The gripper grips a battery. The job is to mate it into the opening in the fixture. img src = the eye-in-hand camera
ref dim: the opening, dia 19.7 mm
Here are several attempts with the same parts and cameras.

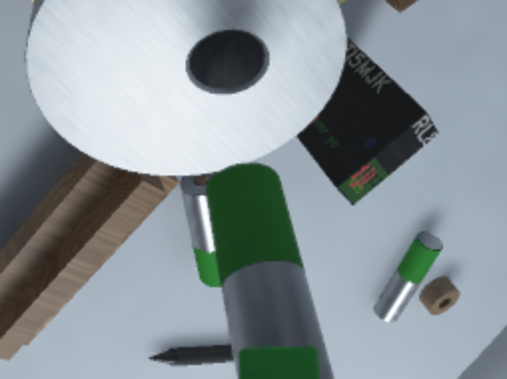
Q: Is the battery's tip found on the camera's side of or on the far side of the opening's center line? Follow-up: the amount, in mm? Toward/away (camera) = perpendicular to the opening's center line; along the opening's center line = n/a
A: far side, 15.4 mm
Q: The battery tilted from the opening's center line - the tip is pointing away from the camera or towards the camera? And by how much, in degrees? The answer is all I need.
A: away, 2.0°
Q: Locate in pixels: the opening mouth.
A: (227, 63)
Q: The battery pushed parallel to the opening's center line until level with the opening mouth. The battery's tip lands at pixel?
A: (227, 107)
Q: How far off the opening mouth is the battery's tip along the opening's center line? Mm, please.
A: 27.9 mm

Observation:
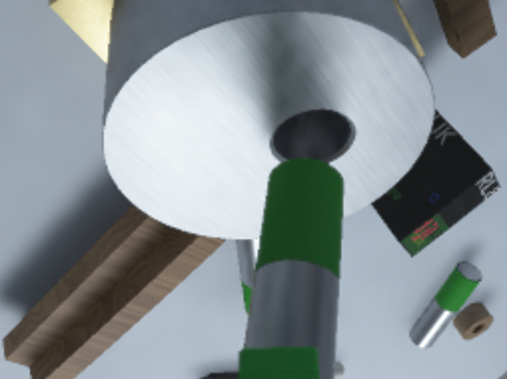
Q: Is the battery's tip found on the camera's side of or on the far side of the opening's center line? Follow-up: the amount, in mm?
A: far side, 2.5 mm
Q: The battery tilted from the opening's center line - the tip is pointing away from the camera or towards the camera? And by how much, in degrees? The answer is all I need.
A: away, 4.2°
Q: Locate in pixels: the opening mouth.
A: (313, 140)
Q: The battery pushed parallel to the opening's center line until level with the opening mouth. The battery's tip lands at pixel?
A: (299, 150)
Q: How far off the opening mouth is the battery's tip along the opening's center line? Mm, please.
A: 10.2 mm

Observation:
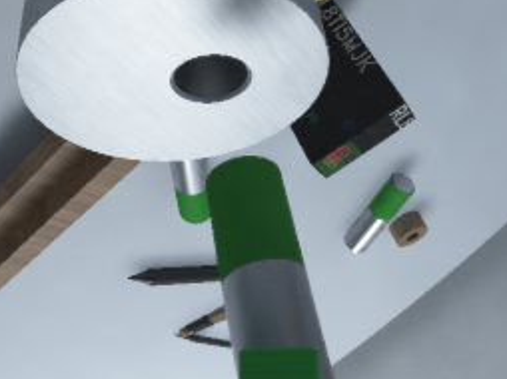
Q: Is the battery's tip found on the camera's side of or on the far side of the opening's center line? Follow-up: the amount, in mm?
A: far side, 0.2 mm
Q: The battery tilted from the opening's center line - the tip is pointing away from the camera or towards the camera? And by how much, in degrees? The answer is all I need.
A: away, 11.1°
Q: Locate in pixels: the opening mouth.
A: (211, 80)
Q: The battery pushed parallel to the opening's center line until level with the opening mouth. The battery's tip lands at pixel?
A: (230, 78)
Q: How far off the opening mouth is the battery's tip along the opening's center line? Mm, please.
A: 30.0 mm

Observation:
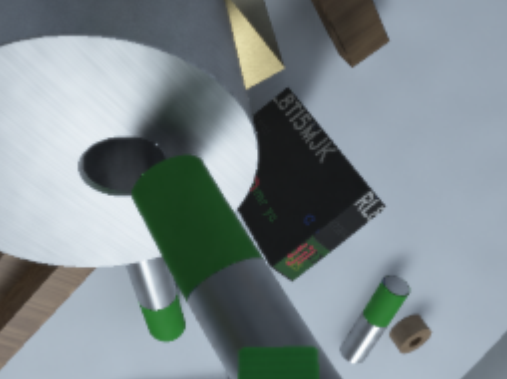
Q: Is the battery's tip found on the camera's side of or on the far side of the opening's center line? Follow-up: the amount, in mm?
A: camera's side, 1.6 mm
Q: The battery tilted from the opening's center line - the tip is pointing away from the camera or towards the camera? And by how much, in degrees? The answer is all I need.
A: towards, 5.7°
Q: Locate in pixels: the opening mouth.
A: (124, 168)
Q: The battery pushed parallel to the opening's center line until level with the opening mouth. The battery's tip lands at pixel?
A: (166, 161)
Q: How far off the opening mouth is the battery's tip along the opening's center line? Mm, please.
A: 5.7 mm

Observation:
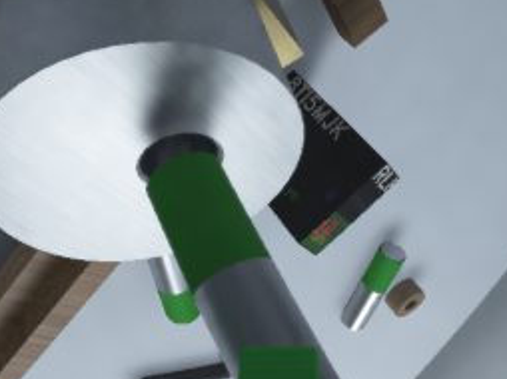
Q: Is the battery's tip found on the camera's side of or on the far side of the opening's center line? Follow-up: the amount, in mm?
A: camera's side, 5.8 mm
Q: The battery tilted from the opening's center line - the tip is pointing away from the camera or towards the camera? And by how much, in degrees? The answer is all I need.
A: towards, 4.9°
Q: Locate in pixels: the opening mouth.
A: (180, 162)
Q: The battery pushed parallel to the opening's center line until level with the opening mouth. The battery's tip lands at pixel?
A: (176, 148)
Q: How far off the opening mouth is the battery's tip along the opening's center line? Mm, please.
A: 8.6 mm

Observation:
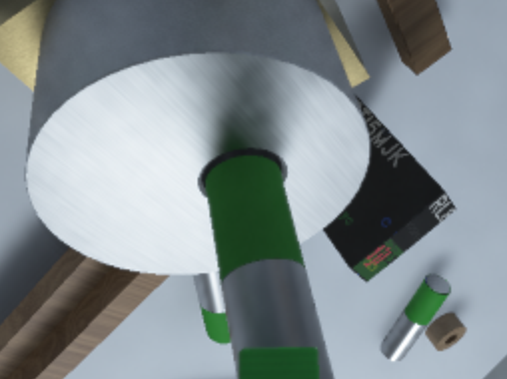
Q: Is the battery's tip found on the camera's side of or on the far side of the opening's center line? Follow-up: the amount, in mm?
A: 0.0 mm
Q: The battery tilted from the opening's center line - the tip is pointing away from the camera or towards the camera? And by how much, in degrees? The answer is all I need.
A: 0.0°
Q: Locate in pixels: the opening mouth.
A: (243, 178)
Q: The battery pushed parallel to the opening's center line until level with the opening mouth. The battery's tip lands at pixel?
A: (243, 178)
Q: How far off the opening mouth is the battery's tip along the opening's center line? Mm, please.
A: 0.3 mm
